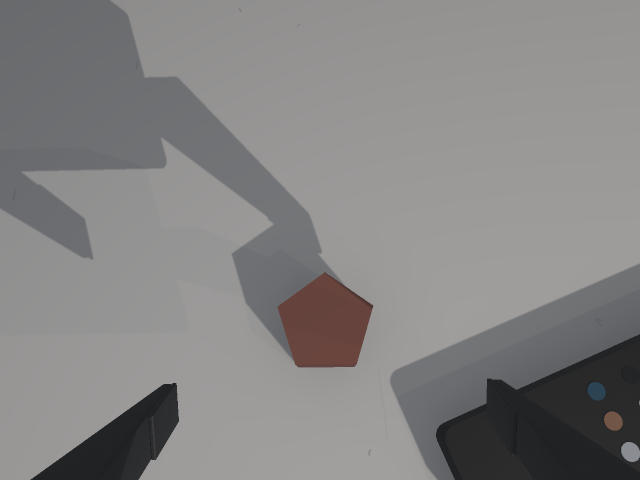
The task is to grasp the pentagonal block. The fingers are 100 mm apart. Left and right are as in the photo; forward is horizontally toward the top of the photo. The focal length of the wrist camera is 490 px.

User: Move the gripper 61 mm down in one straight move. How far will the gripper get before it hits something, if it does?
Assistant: About 40 mm

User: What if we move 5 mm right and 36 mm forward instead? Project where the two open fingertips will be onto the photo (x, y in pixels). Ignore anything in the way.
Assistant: [202, 292] and [490, 287]

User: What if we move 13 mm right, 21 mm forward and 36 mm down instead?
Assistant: [240, 345] and [486, 341]

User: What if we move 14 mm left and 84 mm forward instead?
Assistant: [160, 168] and [425, 163]

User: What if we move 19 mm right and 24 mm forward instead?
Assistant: [240, 327] and [536, 322]

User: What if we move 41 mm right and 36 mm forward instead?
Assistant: [305, 291] and [596, 286]

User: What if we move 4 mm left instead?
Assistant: [166, 401] and [473, 397]

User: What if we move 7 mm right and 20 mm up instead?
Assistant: [180, 403] and [531, 398]

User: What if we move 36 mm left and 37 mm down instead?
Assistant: [117, 400] and [367, 396]
